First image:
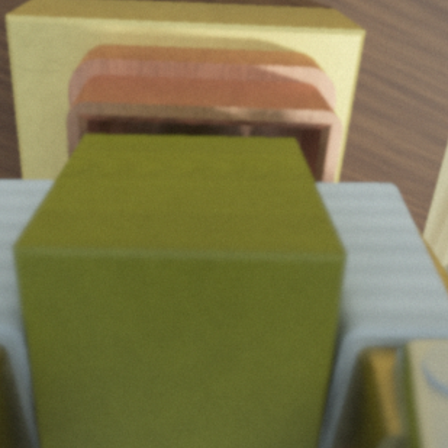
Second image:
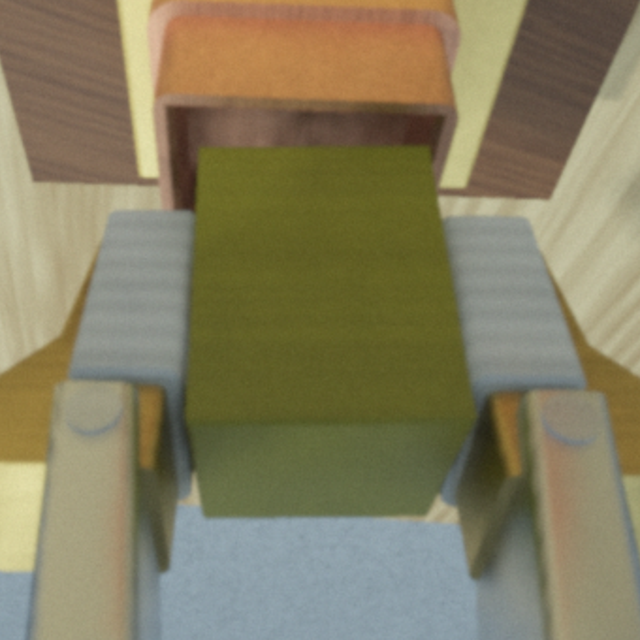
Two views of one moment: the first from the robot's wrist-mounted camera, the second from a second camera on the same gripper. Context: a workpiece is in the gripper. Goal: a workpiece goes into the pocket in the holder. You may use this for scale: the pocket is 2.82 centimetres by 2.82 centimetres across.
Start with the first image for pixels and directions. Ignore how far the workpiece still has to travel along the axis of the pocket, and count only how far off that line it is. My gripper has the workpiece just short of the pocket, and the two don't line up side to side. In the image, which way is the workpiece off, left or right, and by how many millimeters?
Left, 1.4 mm
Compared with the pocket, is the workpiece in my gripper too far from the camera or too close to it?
It's too close to the camera.
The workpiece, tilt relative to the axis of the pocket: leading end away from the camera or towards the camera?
Away
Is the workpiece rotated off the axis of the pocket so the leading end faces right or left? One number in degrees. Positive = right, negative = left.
1
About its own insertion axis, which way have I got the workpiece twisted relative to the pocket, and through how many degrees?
Counterclockwise, through 2 degrees.
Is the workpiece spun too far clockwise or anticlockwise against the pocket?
anticlockwise
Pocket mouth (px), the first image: (199, 233)
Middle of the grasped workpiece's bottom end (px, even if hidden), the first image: (188, 231)
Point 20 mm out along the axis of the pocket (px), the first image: (201, 319)
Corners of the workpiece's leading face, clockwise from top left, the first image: (89, 136), (290, 140), (274, 313), (100, 309)
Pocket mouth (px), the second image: (297, 205)
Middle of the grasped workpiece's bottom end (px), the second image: (308, 216)
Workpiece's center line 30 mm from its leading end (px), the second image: (321, 452)
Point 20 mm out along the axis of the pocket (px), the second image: (298, 345)
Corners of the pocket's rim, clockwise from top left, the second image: (173, 111), (436, 120), (395, 279), (185, 272)
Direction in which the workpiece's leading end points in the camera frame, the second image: [-0.01, -0.81, 0.58]
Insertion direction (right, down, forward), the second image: [0.02, -0.78, 0.62]
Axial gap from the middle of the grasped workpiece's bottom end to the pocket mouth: 1.0 mm
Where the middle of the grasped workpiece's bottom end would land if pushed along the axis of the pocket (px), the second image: (308, 209)
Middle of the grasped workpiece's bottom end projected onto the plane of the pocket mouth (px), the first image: (188, 228)
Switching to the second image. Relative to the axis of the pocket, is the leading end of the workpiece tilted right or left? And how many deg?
Left, 1°
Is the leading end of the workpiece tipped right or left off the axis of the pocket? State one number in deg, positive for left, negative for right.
1
